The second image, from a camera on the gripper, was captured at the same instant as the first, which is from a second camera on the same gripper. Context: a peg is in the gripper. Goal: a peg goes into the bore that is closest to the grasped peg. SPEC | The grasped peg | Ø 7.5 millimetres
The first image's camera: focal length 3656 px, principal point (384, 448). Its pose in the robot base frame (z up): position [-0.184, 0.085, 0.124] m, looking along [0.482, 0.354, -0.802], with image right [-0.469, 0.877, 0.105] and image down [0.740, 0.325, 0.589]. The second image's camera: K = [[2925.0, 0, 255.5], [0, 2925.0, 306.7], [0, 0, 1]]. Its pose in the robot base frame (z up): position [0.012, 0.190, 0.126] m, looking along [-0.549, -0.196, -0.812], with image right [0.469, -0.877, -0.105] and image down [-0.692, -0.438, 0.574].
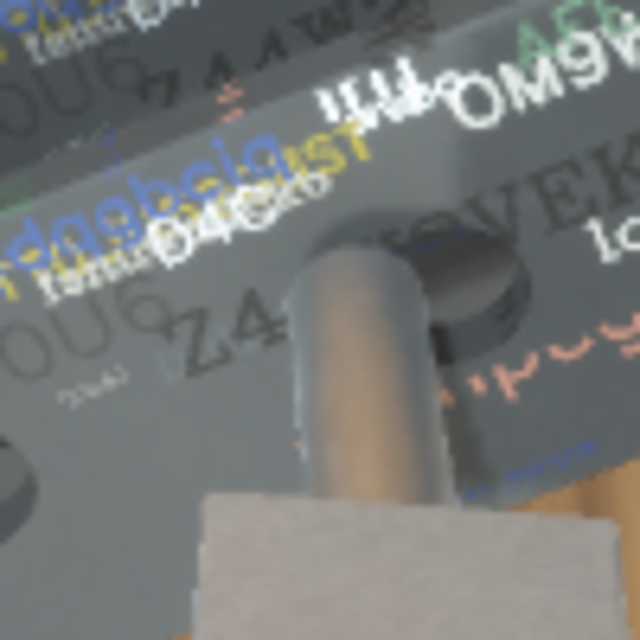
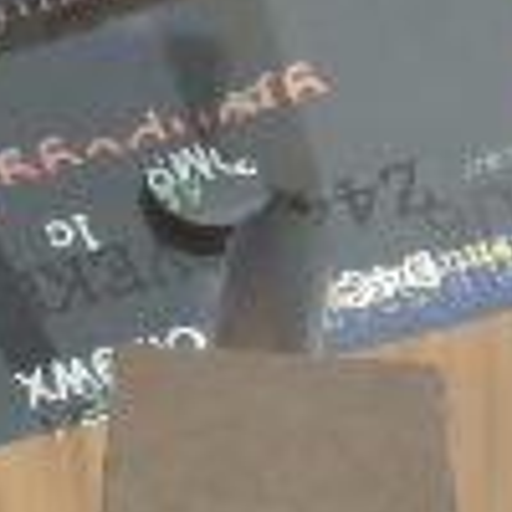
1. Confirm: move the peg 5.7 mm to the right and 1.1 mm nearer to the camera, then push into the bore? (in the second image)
Not yet. That move goes the wrong way. Swing the peg's tail end 3° further from the camera, pivoting on its leading end. Shift the peg 5.7 mm to the left and 1.1 mm nearer to the camera. Then push it straight in.
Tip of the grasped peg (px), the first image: (355, 302)
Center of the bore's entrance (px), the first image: (448, 296)
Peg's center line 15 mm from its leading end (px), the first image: (379, 481)
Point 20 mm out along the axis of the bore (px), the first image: (496, 516)
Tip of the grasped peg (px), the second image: (278, 255)
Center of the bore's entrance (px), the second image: (204, 202)
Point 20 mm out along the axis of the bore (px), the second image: (166, 374)
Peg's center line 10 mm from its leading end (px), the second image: (266, 334)
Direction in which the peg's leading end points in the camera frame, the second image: [0.09, -0.53, 0.85]
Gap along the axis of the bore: 3.0 mm
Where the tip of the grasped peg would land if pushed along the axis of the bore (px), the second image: (282, 231)
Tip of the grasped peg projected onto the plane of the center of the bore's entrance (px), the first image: (349, 271)
